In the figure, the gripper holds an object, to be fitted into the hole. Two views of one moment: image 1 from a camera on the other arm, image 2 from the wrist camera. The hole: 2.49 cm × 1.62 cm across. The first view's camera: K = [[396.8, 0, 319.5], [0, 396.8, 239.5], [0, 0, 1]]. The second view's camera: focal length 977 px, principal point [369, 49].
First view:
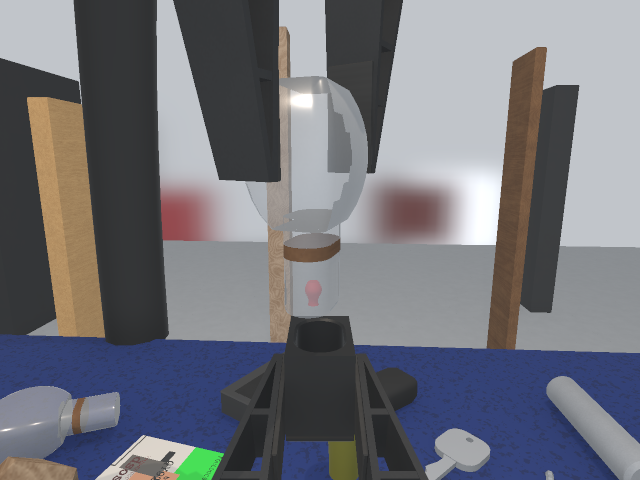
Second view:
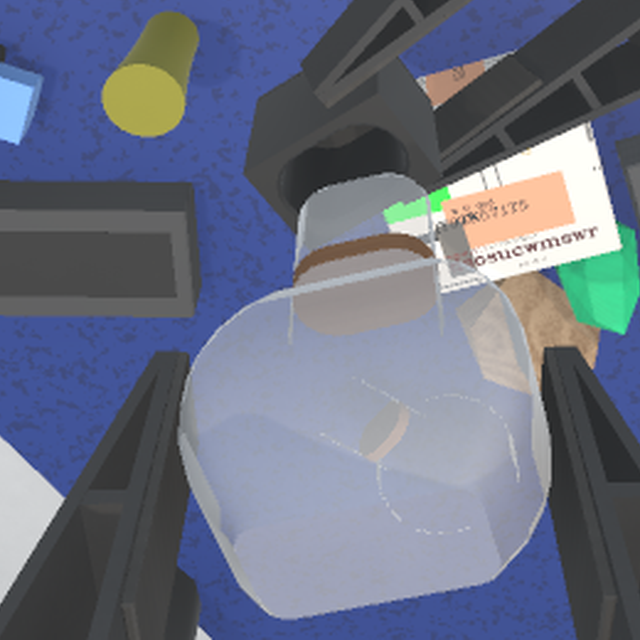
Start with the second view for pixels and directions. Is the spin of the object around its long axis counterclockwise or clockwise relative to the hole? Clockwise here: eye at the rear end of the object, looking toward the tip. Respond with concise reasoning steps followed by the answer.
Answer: Across its tip, its midline runs from [305, 226] to [425, 198]
Matched to the hole, that would run from [313, 241] to [417, 182]
So it's rolled about 19° clockwise
Answer: Clockwise
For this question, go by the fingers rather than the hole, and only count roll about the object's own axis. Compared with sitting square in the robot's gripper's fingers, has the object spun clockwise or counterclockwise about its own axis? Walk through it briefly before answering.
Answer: Across its tip, its midline runs from [305, 226] to [425, 198]
Square in the fingers, that would run from [302, 213] to [427, 211]
So it's rolled about 15° counterclockwise
Answer: Counterclockwise
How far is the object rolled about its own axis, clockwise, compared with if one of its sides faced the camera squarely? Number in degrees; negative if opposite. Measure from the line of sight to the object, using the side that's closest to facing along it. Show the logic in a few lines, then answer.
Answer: Across its tip, its midline runs from [305, 226] to [425, 198]
Square to the camera, that would run from [302, 213] to [427, 211]
So it's rolled about 15° counterclockwise
Answer: -15
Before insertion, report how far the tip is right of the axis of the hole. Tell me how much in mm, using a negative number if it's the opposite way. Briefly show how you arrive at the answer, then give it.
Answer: Tip at [364, 212], hole at [342, 175]
Gap along the axis ≈ 11.8 mm
Pushed straight in, it lands at [364, 175]
Its miss has a component of 21.6 px right
Scale that way ≈ 5.32 px/mm
Offset = 21.6 / 5.32 = 4.1 mm
Answer: 4.1
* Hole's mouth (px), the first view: [320, 333]
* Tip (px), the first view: [313, 304]
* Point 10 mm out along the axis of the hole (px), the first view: [320, 306]
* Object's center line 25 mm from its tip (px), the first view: [312, 229]
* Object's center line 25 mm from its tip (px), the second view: [366, 307]
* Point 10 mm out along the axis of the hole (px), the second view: [342, 206]
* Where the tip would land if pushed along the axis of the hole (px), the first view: [313, 338]
